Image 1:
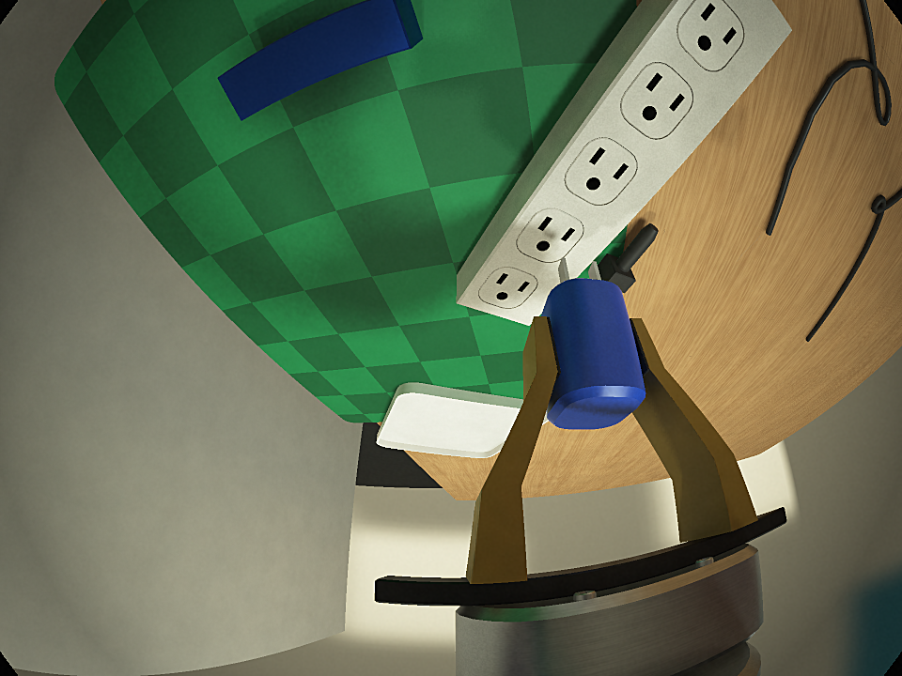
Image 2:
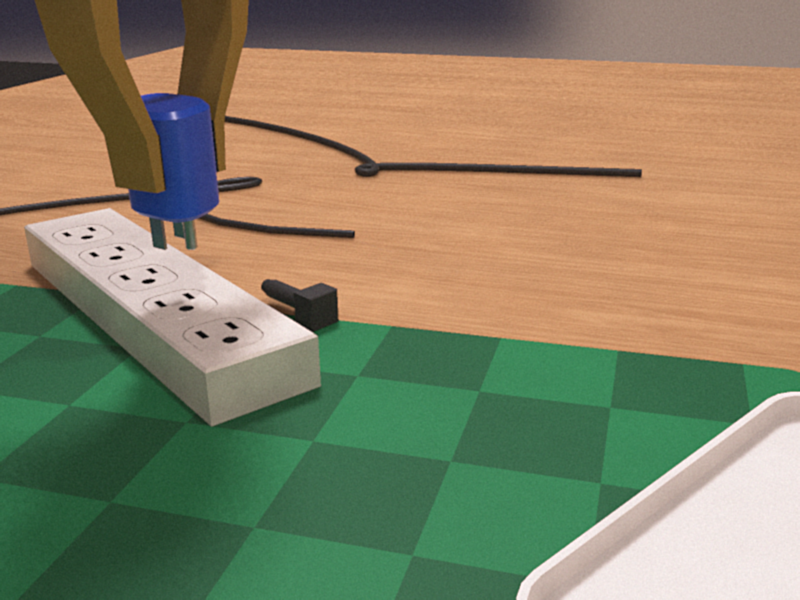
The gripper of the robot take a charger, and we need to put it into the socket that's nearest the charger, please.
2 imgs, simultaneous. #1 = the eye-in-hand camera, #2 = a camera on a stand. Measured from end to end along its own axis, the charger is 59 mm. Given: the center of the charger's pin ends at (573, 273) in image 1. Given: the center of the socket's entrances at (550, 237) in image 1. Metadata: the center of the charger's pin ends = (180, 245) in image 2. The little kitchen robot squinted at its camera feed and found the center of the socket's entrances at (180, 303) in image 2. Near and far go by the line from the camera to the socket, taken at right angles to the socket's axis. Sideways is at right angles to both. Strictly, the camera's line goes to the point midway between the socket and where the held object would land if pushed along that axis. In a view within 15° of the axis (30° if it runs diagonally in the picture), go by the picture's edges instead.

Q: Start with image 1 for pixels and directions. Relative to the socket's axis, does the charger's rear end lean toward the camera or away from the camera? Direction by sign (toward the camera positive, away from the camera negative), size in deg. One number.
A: -1

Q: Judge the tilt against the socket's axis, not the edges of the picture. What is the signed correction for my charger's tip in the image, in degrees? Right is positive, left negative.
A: -4°

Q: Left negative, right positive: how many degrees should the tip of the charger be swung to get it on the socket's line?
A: -4°

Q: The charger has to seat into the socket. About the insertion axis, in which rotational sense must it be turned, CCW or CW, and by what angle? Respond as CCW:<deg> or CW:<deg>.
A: CW:23

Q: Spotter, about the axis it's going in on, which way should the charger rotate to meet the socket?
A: Clockwise

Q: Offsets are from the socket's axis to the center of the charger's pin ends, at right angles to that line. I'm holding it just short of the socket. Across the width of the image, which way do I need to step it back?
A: To the left.

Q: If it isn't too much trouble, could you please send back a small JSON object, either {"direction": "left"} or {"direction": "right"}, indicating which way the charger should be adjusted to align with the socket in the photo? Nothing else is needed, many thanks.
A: {"direction": "left"}
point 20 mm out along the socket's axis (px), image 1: (559, 267)
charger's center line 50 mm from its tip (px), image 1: (592, 388)
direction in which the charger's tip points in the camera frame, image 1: [0.07, -0.84, 0.54]
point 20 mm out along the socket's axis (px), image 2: (174, 258)
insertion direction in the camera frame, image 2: [0.01, 0.92, 0.40]
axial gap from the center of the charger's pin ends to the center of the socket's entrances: 23.8 mm
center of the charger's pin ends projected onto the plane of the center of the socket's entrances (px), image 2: (187, 299)
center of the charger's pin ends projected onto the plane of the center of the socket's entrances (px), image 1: (561, 236)

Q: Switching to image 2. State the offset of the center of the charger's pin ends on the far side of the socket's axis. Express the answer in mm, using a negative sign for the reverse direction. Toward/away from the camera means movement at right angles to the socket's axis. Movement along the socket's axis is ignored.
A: 4.2

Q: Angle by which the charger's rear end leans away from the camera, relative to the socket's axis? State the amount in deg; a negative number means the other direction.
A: -4

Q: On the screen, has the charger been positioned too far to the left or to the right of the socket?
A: It has been positioned too far to the right.

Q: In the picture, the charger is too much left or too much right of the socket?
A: Too much right
